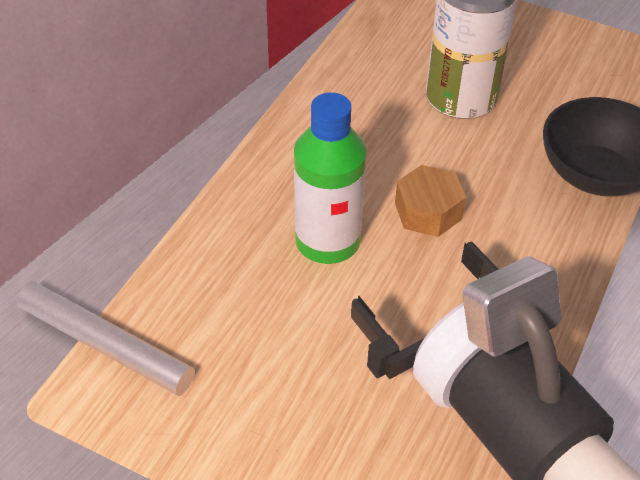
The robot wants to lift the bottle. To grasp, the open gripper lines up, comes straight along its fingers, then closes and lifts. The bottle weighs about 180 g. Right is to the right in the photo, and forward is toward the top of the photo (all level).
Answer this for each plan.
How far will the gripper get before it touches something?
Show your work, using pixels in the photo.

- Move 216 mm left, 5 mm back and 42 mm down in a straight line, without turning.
Path of the gripper's tip: (411, 277) to (109, 318)
Height above the table: 60 mm to 18 mm
After 93 mm, the body of the gripper hits the table at (326, 389).
Answer: About 93 mm
